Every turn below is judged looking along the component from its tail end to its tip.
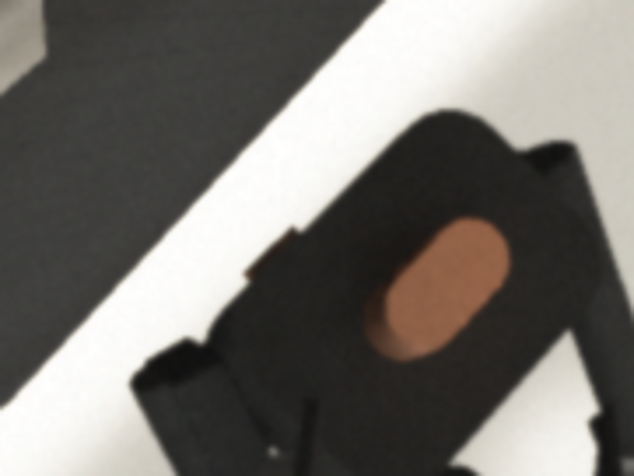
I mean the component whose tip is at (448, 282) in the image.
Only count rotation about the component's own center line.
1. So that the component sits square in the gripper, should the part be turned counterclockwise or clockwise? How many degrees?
Counterclockwise, 15.0 degrees
